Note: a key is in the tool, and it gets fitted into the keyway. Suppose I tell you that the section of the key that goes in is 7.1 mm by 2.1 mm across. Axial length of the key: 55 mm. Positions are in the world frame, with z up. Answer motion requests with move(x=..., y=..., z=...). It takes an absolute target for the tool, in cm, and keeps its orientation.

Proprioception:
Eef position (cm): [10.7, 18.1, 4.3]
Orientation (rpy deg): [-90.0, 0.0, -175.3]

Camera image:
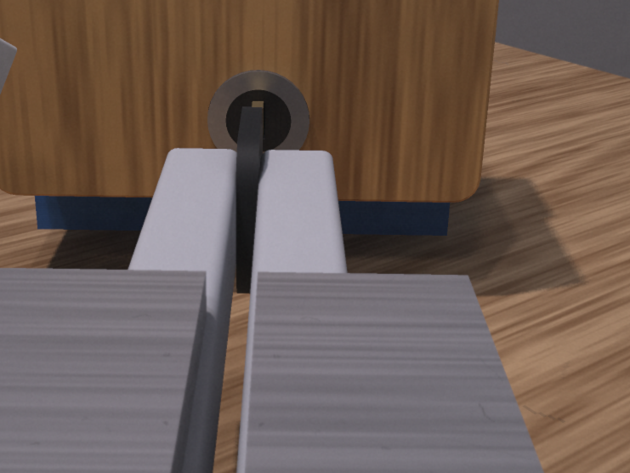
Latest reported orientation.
[-90.0, 0.0, -175.3]
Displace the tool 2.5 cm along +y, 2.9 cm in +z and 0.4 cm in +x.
move(x=11.1, y=20.6, z=7.2)
